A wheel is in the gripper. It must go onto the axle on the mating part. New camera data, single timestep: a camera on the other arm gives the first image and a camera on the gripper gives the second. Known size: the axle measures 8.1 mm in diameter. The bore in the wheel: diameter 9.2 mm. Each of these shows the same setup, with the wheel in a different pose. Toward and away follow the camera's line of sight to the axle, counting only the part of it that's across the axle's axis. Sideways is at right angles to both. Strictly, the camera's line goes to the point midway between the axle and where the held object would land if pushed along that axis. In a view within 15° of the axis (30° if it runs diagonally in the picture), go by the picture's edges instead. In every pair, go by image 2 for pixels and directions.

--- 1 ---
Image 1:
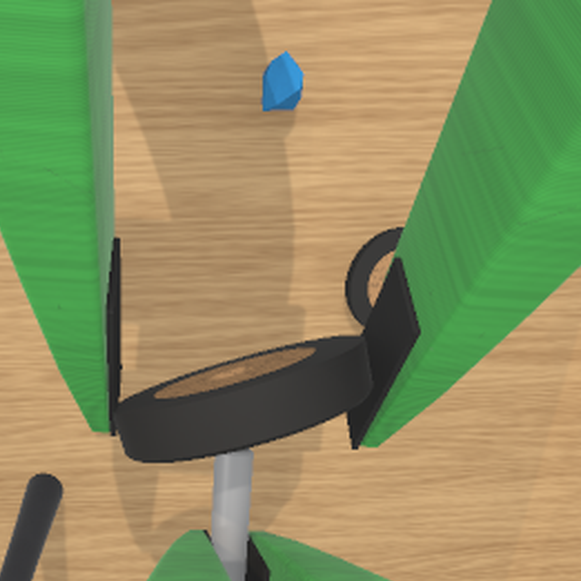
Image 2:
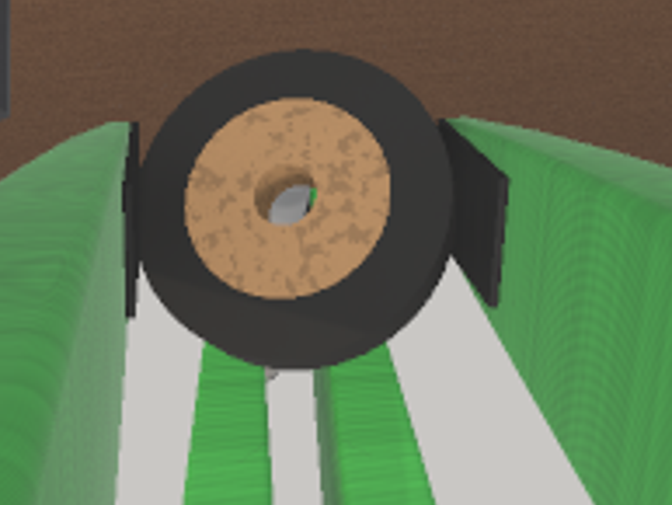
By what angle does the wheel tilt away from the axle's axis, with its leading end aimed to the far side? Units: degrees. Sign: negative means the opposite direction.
5

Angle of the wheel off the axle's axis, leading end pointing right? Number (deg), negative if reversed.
17

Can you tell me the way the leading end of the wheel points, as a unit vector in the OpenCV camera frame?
[0.29, 0.39, 0.88]

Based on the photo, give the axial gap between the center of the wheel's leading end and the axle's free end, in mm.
8

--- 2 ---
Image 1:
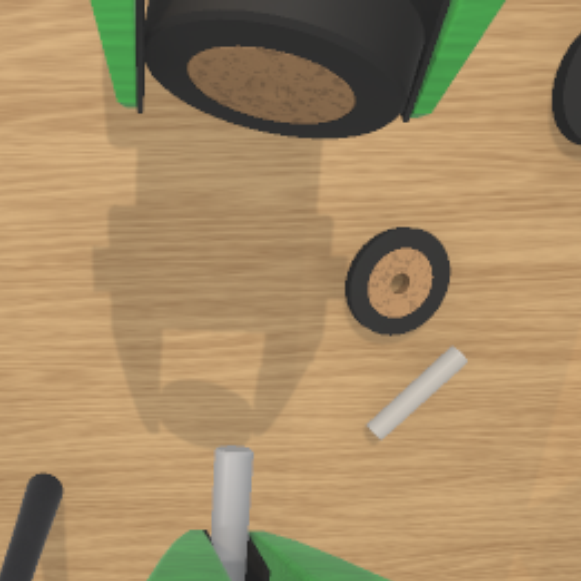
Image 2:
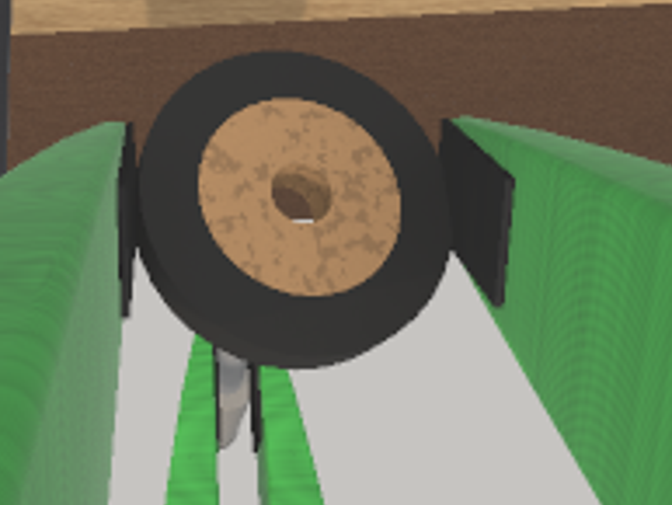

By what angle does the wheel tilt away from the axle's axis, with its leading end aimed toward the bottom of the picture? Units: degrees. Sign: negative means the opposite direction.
1

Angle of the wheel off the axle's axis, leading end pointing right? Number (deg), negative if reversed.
-11

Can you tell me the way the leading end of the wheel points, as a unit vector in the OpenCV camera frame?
[-0.24, 0.42, 0.88]

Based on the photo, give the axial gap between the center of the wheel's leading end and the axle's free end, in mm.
64

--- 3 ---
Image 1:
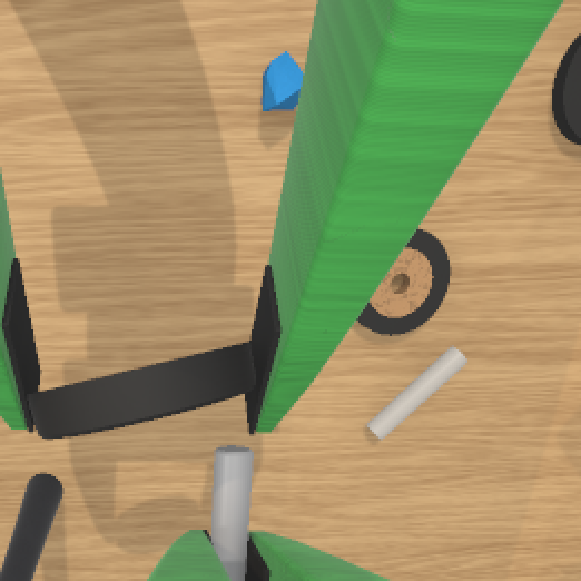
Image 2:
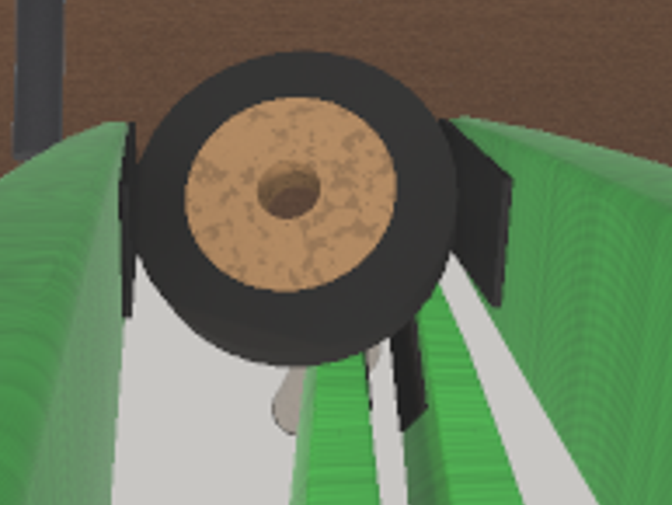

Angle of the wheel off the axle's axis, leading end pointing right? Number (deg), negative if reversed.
14

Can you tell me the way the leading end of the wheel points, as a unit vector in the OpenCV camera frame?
[0.20, 0.46, 0.86]

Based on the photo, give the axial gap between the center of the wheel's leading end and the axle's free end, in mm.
7

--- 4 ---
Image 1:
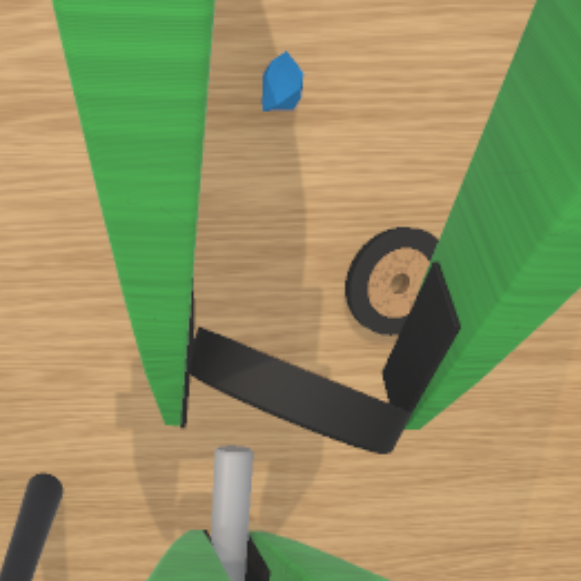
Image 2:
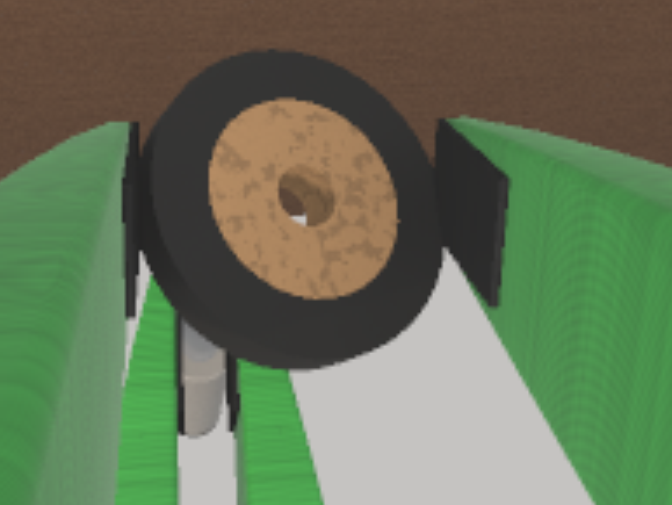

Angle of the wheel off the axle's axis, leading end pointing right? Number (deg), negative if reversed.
-19

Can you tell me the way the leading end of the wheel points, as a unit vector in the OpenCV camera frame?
[-0.38, 0.38, 0.84]

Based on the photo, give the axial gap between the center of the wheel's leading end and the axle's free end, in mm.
8

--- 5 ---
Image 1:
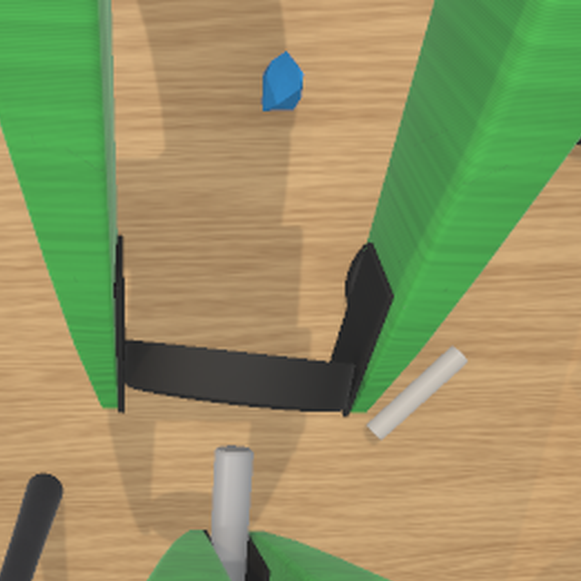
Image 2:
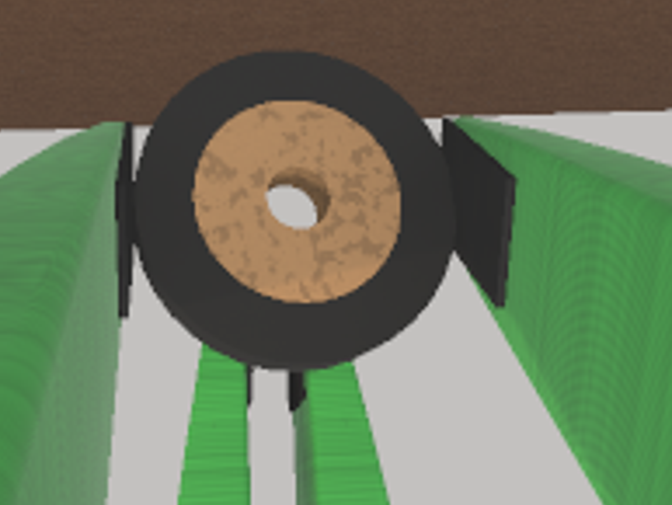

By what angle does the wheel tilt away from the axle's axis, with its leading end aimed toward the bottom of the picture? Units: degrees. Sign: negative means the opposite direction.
2

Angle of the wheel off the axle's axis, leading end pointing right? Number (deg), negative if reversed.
-5

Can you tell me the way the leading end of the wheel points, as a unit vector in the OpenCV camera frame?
[-0.14, 0.36, 0.92]

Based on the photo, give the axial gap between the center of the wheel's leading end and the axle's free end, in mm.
10

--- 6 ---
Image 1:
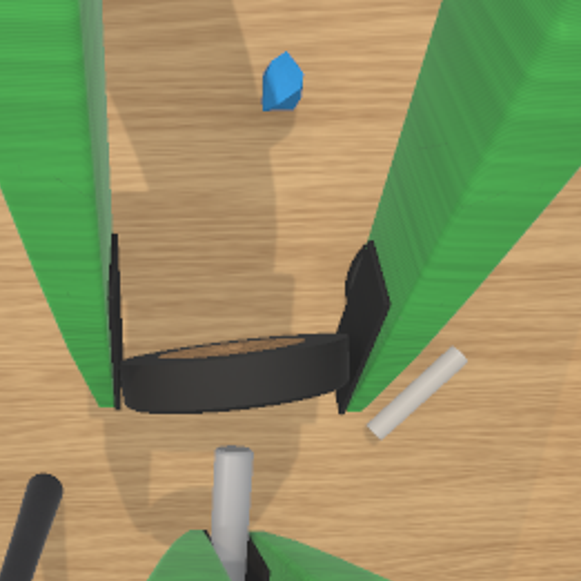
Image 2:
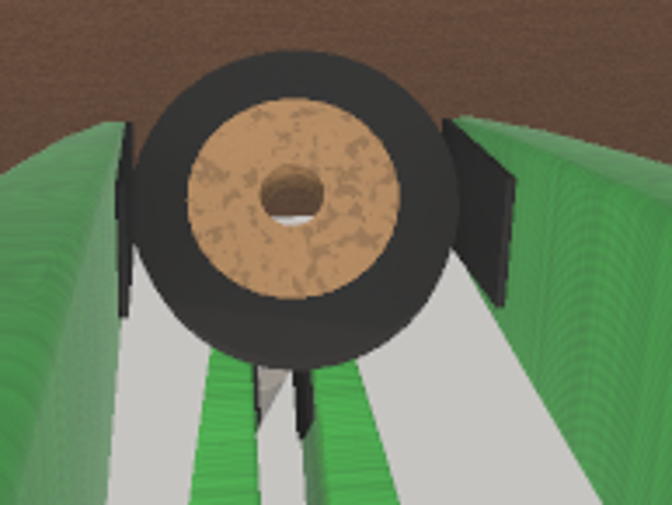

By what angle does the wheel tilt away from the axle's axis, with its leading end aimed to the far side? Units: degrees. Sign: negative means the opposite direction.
4

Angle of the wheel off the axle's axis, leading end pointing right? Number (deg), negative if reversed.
7

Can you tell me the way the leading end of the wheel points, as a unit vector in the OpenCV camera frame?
[0.09, 0.40, 0.91]

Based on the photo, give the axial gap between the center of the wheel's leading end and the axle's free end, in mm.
11
